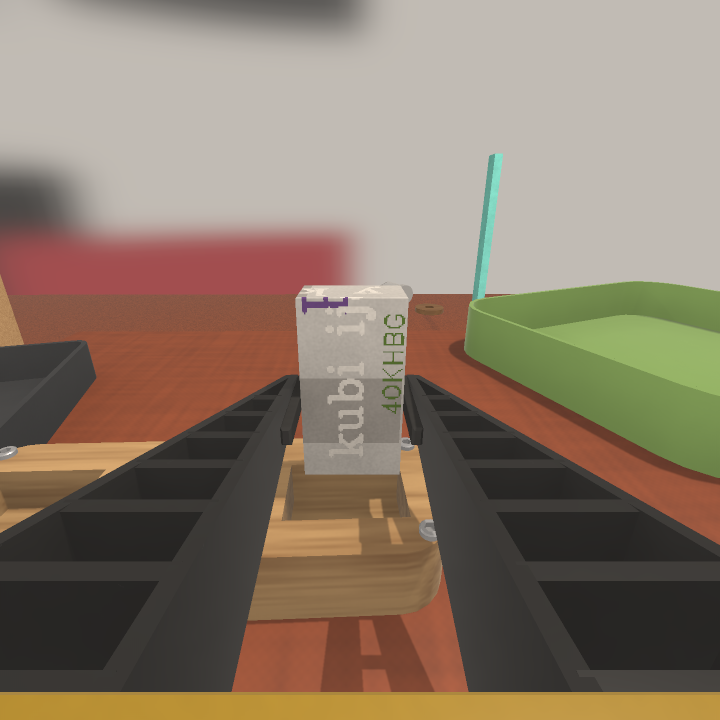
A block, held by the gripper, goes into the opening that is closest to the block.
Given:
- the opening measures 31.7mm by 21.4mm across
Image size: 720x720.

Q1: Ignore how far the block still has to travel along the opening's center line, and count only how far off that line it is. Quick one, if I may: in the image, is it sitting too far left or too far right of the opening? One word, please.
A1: right

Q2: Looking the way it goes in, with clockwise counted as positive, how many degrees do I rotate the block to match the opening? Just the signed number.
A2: -2

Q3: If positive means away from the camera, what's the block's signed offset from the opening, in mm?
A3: +5 mm

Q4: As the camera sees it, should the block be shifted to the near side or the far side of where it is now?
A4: the near side

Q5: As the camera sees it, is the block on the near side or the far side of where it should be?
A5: the far side
